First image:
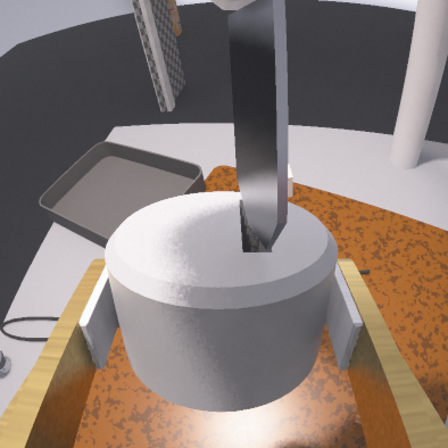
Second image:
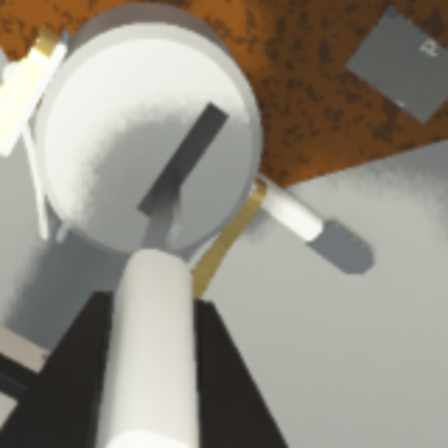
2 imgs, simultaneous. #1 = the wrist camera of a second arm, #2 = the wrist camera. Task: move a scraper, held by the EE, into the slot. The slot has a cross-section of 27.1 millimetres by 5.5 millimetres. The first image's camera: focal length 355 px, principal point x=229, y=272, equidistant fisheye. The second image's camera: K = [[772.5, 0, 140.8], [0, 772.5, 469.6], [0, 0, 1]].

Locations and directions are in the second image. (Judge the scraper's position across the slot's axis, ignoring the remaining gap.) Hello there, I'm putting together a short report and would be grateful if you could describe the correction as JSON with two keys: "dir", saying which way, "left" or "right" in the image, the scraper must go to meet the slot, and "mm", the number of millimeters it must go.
{"dir": "right", "mm": 7}
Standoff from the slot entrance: 2 mm
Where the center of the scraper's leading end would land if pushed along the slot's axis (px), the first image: x=258, y=243
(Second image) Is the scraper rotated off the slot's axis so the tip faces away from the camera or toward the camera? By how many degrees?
1 deg away
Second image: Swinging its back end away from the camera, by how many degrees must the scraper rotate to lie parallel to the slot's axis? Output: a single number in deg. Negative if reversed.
+1
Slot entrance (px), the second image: x=181, y=164
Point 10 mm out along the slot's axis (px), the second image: x=184, y=179
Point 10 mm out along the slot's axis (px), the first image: x=254, y=177
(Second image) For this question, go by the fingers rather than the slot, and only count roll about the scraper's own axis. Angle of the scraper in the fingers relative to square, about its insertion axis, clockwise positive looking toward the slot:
+16°
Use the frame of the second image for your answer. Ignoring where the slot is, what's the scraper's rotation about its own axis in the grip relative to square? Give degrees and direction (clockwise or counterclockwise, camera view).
16° clockwise
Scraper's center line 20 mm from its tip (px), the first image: x=256, y=130
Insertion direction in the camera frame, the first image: [0.00, 0.84, 0.54]
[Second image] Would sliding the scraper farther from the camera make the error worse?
Yes
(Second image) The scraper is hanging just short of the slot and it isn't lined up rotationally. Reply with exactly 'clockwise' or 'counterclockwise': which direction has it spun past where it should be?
counterclockwise
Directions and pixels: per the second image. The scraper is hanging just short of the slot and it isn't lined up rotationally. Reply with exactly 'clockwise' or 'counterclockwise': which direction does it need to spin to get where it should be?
clockwise
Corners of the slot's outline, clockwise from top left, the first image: x=239, y=199, x=260, y=199, x=272, y=252, x=242, y=252
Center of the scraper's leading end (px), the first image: x=258, y=236
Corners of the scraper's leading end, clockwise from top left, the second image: x=164, y=182, x=167, y=183, x=149, y=229, x=146, y=228
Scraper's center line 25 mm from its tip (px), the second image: x=154, y=249
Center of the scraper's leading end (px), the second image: x=156, y=206
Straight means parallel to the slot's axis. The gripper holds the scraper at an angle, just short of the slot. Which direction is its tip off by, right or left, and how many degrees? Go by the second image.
Right, 3 degrees
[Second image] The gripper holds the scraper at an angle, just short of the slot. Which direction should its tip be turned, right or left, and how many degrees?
Left, 3 degrees
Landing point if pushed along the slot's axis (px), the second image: x=156, y=203
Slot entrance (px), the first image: x=253, y=221
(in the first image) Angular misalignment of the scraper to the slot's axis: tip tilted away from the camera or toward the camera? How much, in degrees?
1 deg away
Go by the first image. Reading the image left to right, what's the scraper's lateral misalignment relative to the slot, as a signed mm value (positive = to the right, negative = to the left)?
+1 mm
